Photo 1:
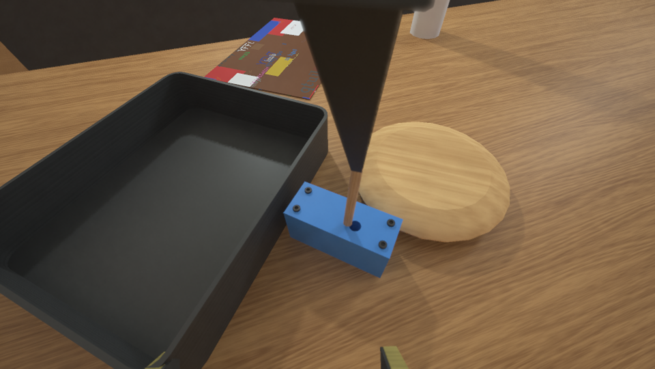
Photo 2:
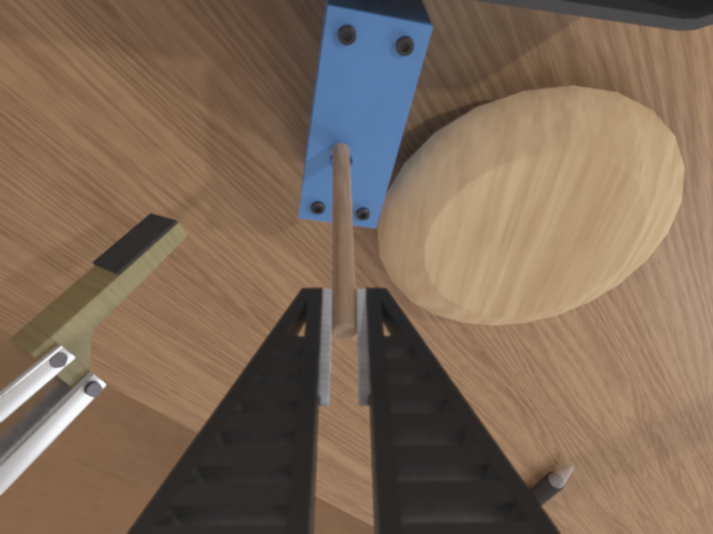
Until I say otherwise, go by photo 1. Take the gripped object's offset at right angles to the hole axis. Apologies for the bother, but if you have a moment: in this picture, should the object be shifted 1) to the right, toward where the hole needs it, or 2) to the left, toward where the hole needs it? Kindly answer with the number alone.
1
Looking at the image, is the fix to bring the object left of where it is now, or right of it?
The fix is to bring it right.
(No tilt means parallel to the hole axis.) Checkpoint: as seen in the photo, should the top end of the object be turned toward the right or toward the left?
left
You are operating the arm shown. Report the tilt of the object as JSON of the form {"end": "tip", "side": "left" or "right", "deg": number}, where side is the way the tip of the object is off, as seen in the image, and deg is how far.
{"end": "tip", "side": "left", "deg": 2}
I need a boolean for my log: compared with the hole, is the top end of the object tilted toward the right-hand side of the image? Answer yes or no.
yes
